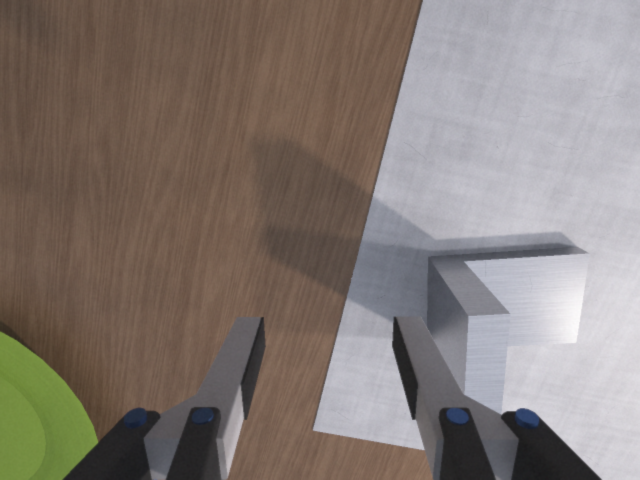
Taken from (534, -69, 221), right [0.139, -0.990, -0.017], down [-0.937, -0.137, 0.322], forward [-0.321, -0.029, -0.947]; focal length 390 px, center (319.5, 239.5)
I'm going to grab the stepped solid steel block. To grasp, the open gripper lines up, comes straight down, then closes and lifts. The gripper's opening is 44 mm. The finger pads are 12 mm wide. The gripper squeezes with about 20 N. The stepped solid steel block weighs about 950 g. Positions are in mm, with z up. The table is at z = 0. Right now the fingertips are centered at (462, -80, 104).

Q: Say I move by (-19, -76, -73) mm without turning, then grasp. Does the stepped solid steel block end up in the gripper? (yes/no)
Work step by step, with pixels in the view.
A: Open fingertips: (420, 307) and (501, 307)
Their height above the table: 31 mm
Way in: clear.
The fingers overlap it by 40 mm from their tips.
Width at the pads: 17 mm
Once gripped, the pads press on it head-on.
Weight: about 950 g
Center of mass: (483, 317), 21 mm horizontally from the middle of where it's gripped
The pads can hold that.
Answer: yes
